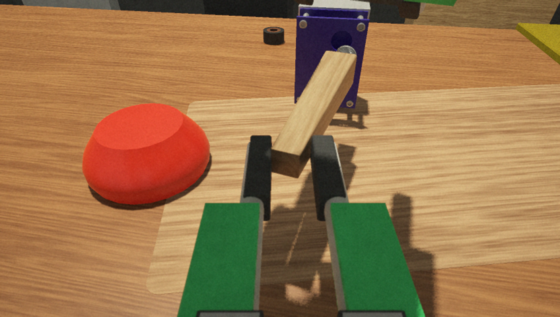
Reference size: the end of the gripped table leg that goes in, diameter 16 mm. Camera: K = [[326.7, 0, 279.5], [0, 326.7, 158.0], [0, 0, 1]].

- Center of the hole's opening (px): (341, 41)
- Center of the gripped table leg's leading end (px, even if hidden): (346, 55)
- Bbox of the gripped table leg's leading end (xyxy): [336, 45, 356, 65]
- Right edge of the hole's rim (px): (352, 41)
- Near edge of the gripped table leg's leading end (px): (346, 45)
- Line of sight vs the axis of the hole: 19°
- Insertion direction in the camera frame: [0.17, -0.62, 0.77]
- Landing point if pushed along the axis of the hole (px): (346, 42)
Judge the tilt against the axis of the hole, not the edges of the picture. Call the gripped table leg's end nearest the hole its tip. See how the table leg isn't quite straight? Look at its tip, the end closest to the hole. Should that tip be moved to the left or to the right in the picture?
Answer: Left
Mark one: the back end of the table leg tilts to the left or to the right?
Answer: left
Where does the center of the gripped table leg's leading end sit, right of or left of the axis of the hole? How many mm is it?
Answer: Right, 4 mm
